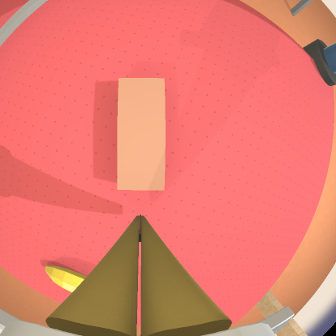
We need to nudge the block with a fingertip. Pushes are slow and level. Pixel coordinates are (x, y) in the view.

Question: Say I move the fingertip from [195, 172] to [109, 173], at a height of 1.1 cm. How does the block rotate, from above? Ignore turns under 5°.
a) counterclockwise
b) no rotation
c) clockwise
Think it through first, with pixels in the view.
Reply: In the view, it goes mostly left.
The center of mass is at [141, 133].
The push's line passes below the center of mass.
Pushing left, below the center of mass, turns it clockwise.
Answer: c
